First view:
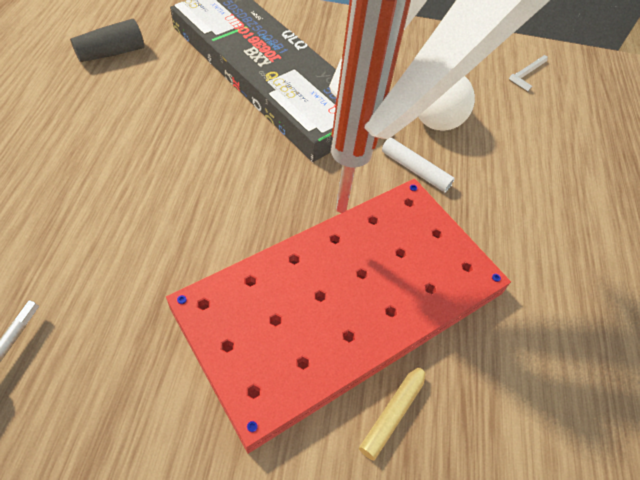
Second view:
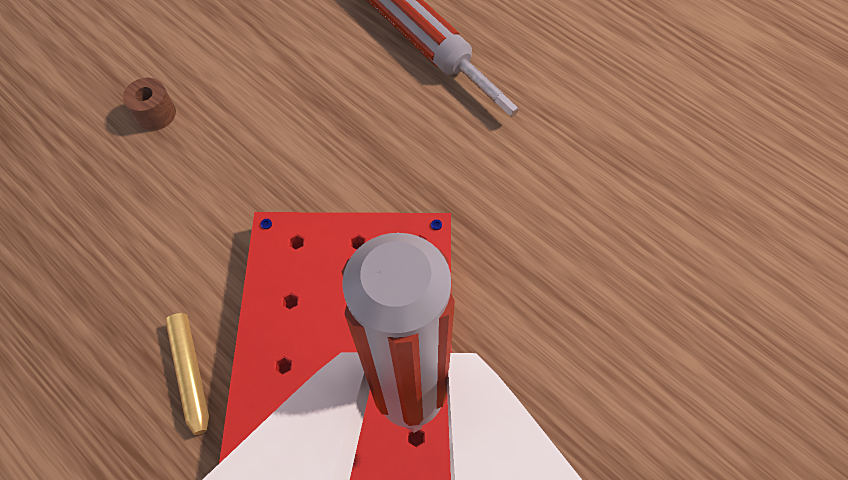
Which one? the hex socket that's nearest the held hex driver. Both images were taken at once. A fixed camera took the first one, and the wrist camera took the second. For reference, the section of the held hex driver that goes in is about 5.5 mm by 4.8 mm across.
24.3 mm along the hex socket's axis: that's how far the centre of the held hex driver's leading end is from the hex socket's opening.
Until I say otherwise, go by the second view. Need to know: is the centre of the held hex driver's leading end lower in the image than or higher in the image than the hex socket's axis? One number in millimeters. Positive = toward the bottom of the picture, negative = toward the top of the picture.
0.2

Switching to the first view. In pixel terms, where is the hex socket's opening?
(335, 239)

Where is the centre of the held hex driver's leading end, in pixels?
(341, 209)

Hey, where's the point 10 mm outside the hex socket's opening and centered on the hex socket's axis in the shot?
(337, 227)

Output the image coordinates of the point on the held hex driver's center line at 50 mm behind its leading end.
(355, 130)

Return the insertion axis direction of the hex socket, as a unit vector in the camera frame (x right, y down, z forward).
[-0.08, 0.56, 0.82]

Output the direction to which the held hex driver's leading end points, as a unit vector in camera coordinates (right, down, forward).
[-0.08, 0.56, 0.82]

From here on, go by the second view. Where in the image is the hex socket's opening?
(415, 437)

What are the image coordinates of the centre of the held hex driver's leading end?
(414, 423)

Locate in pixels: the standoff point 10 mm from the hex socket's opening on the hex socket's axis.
(415, 431)

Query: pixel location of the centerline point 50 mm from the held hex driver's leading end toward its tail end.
(409, 381)

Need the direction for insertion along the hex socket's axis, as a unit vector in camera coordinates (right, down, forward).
[0.01, 0.44, 0.90]

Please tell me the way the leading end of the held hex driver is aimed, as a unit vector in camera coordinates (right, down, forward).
[0.01, 0.44, 0.90]

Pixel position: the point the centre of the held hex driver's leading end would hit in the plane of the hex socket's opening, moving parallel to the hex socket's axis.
(415, 438)

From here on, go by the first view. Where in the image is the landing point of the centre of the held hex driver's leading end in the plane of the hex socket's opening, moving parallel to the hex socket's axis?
(335, 238)
